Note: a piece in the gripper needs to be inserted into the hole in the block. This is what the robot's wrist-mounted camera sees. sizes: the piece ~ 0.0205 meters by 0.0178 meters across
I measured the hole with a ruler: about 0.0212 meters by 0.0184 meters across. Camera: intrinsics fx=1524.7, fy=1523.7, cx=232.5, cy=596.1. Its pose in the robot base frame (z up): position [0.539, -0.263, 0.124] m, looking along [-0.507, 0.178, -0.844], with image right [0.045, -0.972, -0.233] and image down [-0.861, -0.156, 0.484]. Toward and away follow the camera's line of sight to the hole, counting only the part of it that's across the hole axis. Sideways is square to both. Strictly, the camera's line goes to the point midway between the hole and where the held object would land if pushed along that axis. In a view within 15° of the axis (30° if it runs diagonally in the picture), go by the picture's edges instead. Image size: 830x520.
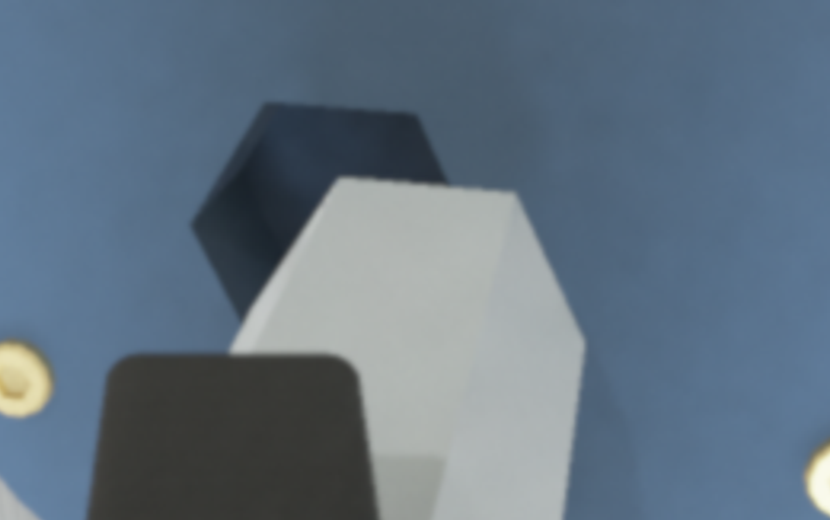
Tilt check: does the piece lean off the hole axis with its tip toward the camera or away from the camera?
toward
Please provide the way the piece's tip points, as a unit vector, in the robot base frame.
[0.11, 0.00, -0.99]
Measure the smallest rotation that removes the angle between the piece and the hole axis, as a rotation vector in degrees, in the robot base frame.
[0, 6, 0]
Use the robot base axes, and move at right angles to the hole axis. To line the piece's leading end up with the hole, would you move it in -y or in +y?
+y
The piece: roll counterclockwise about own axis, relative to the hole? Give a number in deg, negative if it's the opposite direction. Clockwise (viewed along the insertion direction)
0
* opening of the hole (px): (332, 238)
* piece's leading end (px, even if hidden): (417, 320)
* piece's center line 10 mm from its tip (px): (391, 396)
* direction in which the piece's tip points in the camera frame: [0.24, -0.57, 0.78]
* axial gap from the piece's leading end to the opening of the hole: 16 mm
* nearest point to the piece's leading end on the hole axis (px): (287, 309)
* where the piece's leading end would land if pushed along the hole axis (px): (446, 246)
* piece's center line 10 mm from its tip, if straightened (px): (393, 378)
